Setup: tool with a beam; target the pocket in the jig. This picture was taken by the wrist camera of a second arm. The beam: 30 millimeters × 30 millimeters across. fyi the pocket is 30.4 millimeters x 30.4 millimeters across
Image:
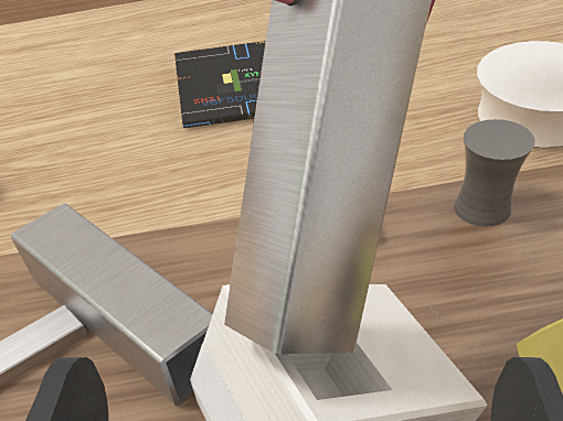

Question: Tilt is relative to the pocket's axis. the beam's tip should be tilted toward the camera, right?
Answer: no

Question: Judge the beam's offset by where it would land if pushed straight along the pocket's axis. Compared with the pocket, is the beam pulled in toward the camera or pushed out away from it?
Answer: Pulled in

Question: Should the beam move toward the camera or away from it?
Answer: away

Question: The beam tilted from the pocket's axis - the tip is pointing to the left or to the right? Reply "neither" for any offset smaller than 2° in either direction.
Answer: right

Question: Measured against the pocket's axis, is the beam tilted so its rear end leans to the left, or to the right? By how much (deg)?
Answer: left, 15°
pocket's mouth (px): (332, 361)
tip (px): (288, 337)
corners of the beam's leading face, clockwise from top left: (221, 323), (299, 324), (357, 352), (275, 354)
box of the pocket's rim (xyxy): [272, 328, 392, 400]
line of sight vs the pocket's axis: 55°
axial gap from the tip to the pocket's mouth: 7.1 mm
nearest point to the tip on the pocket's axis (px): (341, 344)
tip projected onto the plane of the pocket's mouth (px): (281, 354)
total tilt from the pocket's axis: 25°
